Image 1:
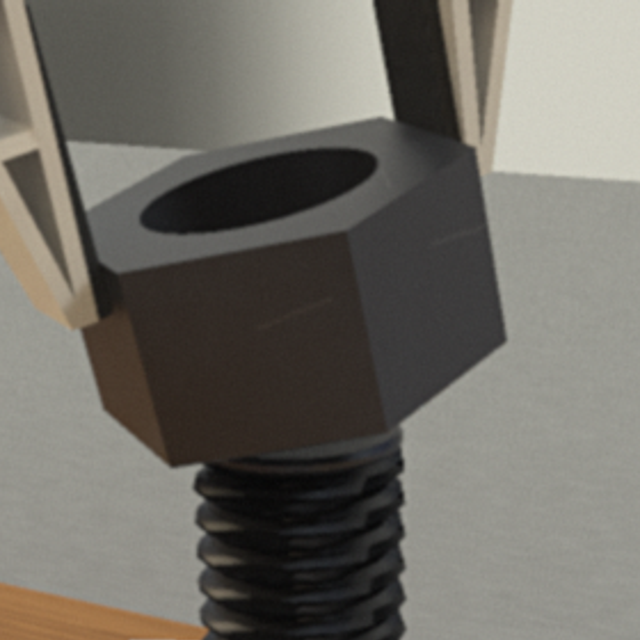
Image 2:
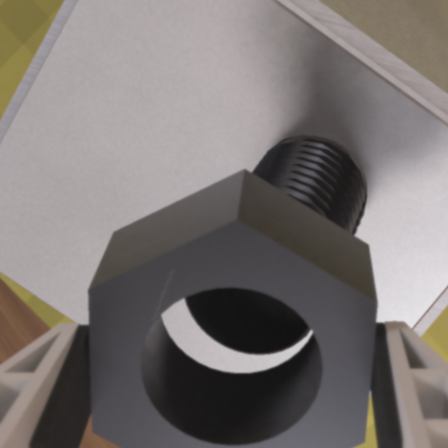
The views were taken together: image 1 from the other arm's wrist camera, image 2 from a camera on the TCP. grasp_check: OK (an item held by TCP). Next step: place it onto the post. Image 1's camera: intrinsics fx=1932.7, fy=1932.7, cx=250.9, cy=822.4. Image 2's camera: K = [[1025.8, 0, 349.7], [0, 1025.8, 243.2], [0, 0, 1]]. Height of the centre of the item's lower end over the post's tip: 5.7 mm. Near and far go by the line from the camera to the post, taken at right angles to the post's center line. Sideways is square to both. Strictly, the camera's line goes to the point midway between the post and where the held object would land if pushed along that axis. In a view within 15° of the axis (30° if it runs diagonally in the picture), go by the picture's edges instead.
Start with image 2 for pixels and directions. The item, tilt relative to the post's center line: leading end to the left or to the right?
Left

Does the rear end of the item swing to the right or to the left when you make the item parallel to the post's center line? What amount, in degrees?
Left, 10.5°

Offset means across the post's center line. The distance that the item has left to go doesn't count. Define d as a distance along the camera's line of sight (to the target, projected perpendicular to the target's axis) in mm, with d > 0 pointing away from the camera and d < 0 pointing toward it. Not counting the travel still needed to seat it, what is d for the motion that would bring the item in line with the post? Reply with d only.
1.0

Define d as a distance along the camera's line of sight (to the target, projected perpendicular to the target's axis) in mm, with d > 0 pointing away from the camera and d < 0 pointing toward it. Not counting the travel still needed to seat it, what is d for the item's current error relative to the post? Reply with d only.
-1.0

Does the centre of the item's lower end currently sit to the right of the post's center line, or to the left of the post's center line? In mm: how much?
Left, 0.6 mm

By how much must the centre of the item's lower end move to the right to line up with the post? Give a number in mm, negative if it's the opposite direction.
+0.6
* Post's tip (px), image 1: [297, 428]
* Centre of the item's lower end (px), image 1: [300, 378]
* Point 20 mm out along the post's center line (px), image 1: [292, 239]
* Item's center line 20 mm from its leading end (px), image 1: [258, 193]
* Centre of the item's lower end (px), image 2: [240, 303]
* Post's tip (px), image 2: [249, 293]
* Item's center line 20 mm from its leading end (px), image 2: [232, 367]
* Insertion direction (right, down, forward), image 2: [0.17, -0.38, 0.91]
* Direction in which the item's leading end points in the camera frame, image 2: [-0.04, -0.39, 0.92]
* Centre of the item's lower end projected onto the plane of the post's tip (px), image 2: [249, 287]
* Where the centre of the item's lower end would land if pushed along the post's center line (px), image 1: [302, 430]
